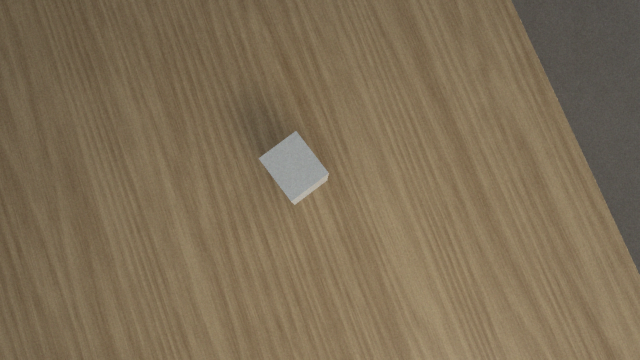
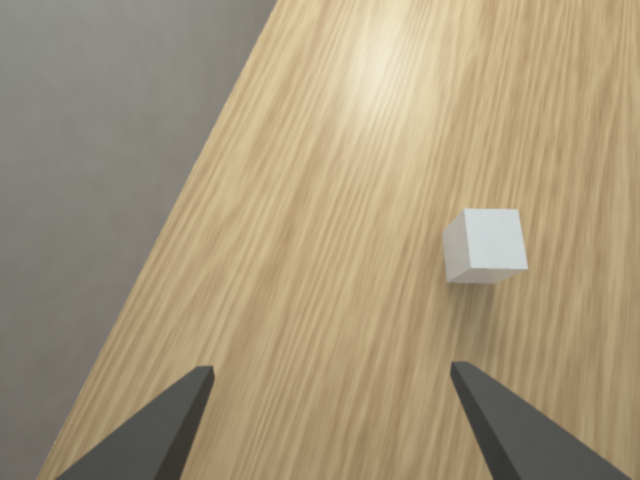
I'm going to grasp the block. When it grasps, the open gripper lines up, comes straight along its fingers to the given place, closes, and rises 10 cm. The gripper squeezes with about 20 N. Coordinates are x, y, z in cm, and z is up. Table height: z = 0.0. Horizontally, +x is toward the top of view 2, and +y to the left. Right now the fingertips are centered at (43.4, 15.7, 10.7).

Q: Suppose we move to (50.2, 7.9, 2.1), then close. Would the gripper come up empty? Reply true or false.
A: false

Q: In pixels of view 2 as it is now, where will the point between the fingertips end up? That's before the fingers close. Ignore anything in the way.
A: (467, 234)

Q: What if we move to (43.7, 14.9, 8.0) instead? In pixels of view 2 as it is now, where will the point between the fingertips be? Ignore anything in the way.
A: (354, 355)

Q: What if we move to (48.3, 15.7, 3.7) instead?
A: (330, 260)

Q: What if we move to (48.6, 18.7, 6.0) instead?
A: (262, 239)
